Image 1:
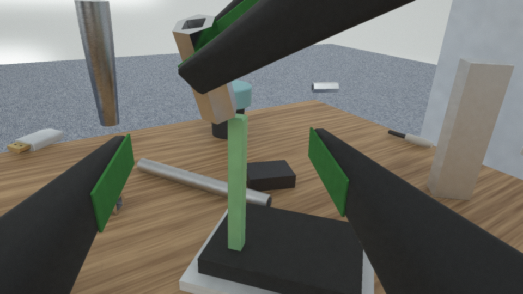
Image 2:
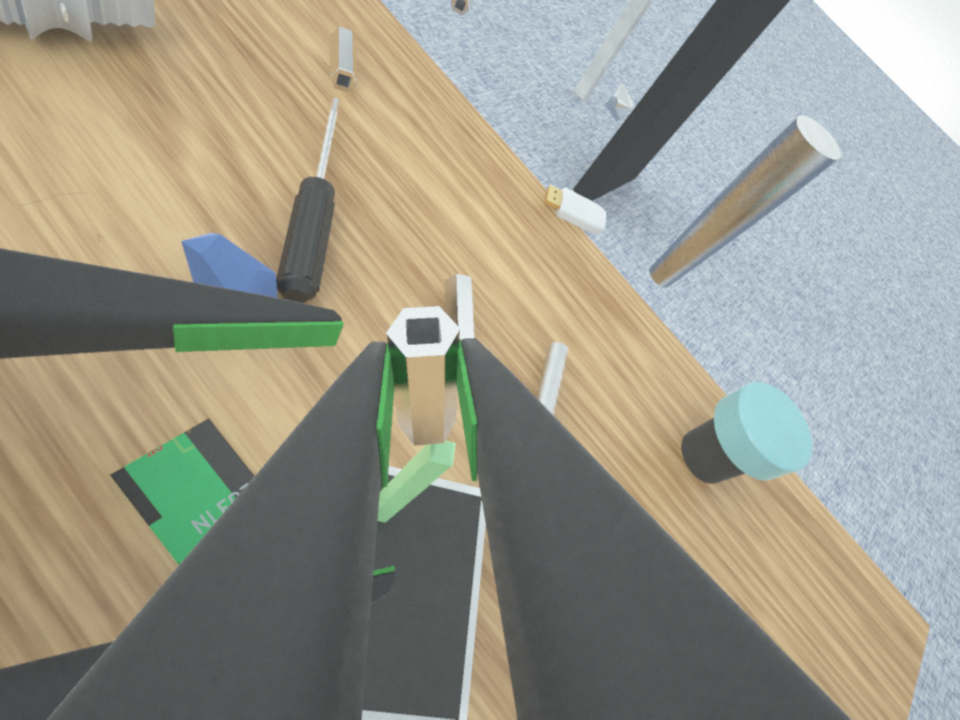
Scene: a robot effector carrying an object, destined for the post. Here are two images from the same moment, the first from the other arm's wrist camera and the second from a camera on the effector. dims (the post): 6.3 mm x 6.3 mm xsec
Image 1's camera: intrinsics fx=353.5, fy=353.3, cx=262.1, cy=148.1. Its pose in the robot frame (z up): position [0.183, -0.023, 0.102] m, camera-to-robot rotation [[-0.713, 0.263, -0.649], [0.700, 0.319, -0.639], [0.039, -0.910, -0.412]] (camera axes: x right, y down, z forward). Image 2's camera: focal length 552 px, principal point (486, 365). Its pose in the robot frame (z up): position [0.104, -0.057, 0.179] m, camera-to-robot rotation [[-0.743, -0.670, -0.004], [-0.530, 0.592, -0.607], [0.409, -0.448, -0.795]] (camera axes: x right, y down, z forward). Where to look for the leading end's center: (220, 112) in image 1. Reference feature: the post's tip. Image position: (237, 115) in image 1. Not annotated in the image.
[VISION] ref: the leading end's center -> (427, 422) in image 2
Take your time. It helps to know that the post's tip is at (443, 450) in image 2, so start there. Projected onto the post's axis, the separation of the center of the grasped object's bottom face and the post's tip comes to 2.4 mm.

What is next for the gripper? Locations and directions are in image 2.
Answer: Tilt the object's back end 20.3° to the right and 7.4° toward the bottom of the picture, pivoting on its leading end. Roll it 11.6° clockwise, as seen from its back end. Shift the object 5.3 mm to the right and 5.5 mm toward the bottom of the picture. Then guide it straight on.
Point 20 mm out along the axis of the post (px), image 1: (238, 63)
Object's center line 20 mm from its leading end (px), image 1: (206, 65)
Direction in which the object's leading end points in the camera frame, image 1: [0.15, 0.72, 0.68]
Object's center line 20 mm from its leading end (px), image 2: (425, 375)
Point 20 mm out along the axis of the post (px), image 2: (475, 420)
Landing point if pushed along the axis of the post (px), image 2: (424, 426)
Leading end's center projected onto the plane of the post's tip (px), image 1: (220, 118)
